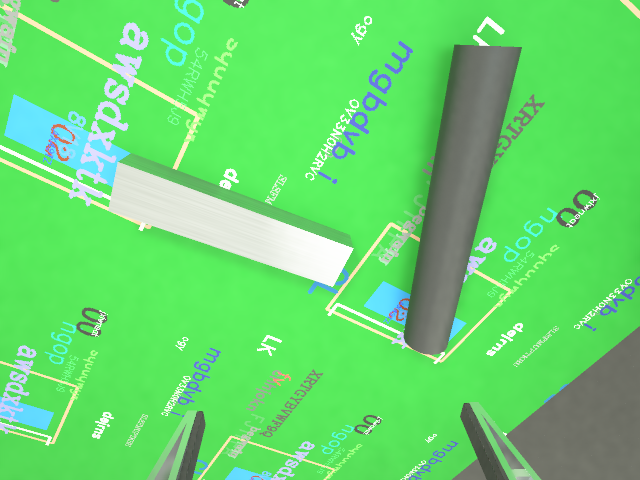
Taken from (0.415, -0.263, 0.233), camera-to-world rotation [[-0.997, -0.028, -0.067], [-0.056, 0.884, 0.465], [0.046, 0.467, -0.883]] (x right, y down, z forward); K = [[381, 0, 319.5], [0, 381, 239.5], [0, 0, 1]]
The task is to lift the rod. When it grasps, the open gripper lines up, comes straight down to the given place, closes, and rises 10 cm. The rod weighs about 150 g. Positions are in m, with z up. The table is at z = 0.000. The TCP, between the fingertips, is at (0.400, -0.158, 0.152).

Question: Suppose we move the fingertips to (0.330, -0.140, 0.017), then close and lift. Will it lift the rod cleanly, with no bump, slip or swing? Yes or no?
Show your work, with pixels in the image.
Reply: Open fingertips: (360, 256) and (481, 254)
Their height above the table: 0.017 m
Way in: clear.
The fingers overlap it by 0.016 m from their tips.
Width at the pads: 0.032 m
Once gripped, the pads press on it about 5° from head-on.
Weight: about 150 g
Center of mass: (450, 220), 0.025 m horizontally from the middle of where it's gripped
The pads can hold that.
Answer: Yes

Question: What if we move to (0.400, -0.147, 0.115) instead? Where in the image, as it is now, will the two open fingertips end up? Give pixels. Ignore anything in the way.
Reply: (226, 357) and (422, 352)

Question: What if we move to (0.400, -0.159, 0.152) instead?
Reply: (204, 415) and (461, 407)

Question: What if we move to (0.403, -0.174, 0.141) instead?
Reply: (199, 353) and (451, 347)

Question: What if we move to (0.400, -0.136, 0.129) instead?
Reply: (222, 402) and (427, 396)
